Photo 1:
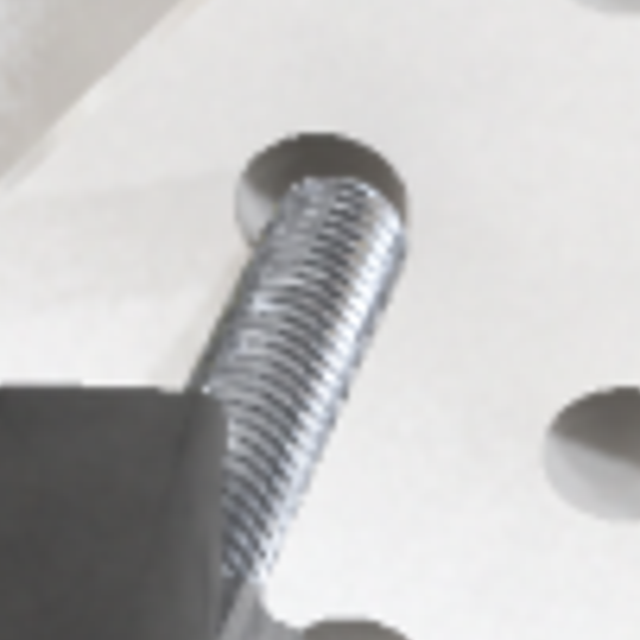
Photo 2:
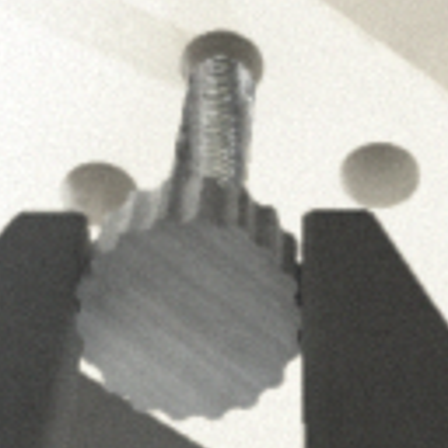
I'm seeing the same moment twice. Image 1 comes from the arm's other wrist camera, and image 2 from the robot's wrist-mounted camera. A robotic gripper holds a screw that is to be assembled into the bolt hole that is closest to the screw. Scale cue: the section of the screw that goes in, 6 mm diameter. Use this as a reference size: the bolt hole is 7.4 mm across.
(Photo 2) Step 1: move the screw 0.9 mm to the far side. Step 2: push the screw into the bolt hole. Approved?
No. That move goes the wrong way. Swing the screw's rear end 10° to the far side, pivoting on its tip. Move the screw 0.9 mm to the near side. Then slide it straight in.
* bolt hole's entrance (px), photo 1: [321, 209]
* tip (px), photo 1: [340, 234]
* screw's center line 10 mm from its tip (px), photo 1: [279, 363]
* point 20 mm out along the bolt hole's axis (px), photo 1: [283, 488]
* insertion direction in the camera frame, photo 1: [0.00, -0.59, 0.81]
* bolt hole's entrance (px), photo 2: [221, 66]
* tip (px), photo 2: [221, 87]
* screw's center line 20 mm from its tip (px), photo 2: [206, 196]
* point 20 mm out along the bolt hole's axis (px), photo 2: [208, 211]
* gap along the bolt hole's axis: 1.9 mm
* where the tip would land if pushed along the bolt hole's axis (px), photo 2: [222, 75]
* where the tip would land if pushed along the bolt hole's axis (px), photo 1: [343, 210]
